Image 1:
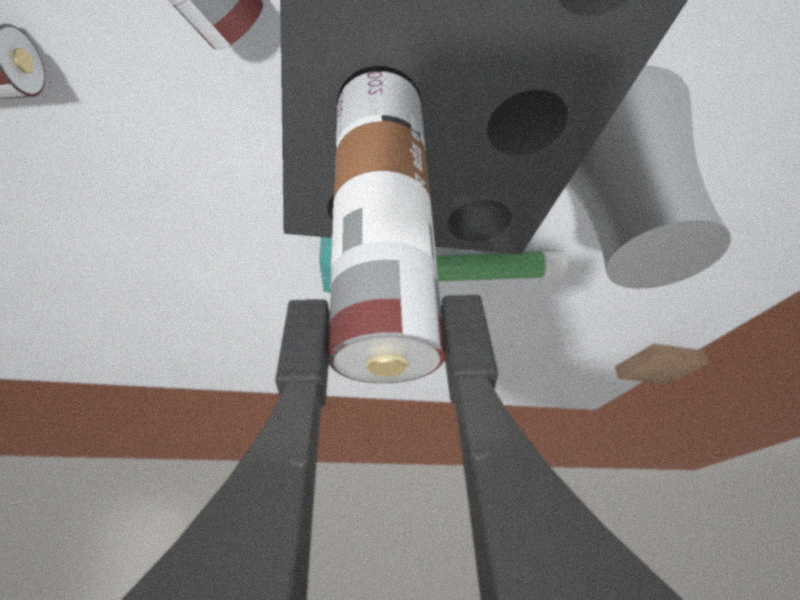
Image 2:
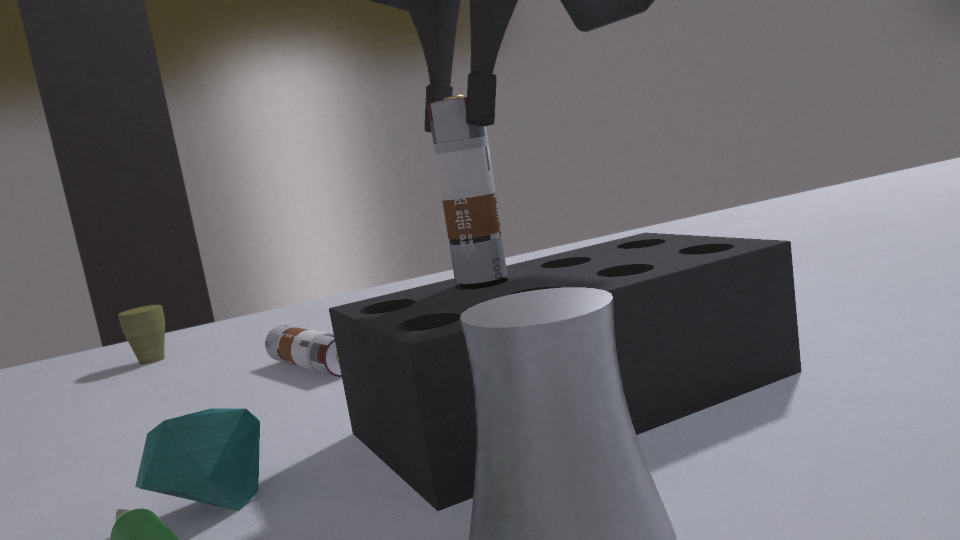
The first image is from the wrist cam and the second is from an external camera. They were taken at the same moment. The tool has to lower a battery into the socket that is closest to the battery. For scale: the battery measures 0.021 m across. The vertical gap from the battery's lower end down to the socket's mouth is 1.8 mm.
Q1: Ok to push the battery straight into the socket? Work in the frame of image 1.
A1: Yes. It's lined up and straight, so slide it straight in.
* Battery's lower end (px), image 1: (379, 108)
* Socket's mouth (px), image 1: (379, 104)
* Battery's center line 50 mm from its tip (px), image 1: (384, 270)
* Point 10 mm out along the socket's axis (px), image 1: (380, 131)
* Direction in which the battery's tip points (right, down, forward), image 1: [-0.04, -0.85, 0.53]
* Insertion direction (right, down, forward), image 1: [-0.04, -0.85, 0.52]
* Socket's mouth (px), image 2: (481, 283)
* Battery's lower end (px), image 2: (481, 278)
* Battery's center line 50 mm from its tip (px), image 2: (462, 152)
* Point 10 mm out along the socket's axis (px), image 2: (477, 258)
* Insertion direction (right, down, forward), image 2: [0.15, 0.97, 0.17]
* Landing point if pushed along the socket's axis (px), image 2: (481, 283)
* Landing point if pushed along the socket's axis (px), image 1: (379, 104)
